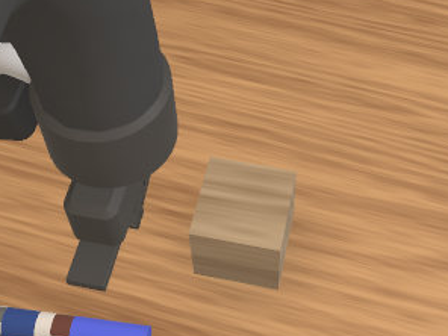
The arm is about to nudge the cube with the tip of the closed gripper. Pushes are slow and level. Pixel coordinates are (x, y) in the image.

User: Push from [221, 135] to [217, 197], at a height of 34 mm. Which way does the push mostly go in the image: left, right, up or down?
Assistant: down

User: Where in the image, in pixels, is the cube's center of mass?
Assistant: [244, 223]

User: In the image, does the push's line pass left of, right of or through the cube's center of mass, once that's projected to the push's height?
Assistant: Left of it

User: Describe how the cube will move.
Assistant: It slides, and turns counterclockwise by about 25° (seen from above).
